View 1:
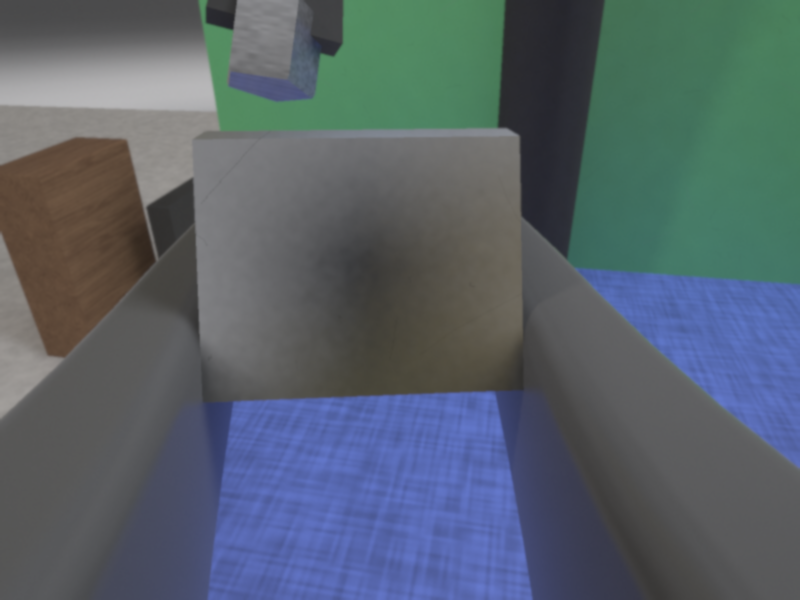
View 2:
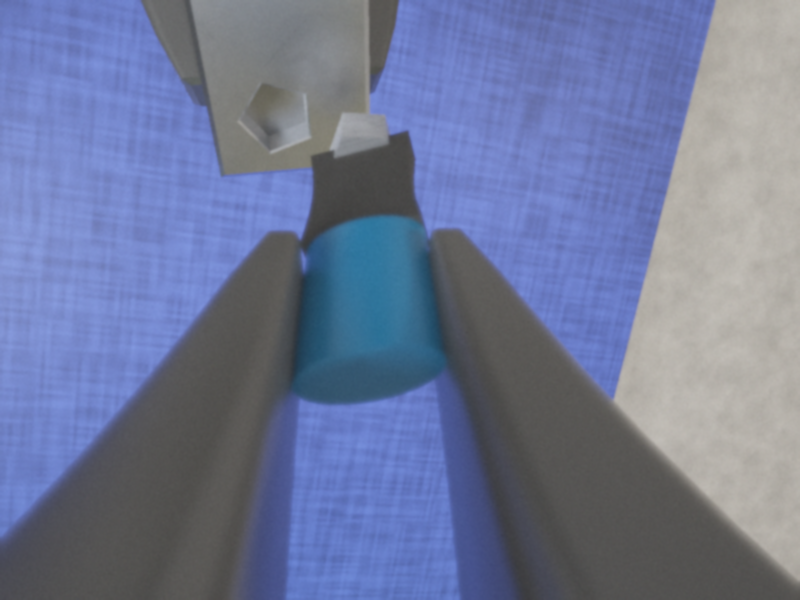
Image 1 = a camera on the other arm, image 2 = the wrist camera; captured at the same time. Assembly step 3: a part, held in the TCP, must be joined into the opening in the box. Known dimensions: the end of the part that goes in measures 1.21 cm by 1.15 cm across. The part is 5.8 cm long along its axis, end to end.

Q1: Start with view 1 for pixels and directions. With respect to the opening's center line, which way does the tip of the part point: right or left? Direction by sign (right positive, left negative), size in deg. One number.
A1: -9

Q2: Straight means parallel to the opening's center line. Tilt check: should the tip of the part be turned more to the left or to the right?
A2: right
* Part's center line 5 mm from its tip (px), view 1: (272, 50)
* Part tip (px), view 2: (363, 139)

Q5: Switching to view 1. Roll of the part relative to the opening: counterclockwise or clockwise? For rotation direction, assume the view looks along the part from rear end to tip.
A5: Counterclockwise

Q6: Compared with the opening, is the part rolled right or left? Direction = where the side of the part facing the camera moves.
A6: Right
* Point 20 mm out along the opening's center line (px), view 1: (375, 20)
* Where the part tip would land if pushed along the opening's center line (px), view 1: (270, 173)
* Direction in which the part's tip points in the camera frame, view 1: [-0.14, 0.99, 0.04]
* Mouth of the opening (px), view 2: (277, 118)

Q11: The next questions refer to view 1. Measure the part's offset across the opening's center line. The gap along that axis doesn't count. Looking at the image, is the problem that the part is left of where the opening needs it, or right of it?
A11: It's left of it.

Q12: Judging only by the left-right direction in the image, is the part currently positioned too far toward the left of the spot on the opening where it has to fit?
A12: Yes
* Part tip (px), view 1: (267, 88)
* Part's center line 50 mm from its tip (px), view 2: (367, 326)
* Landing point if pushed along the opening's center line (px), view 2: (353, 114)
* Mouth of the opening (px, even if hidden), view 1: (379, 171)

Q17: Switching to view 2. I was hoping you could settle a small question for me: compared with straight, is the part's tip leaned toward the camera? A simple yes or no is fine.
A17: No

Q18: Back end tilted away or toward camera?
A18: toward
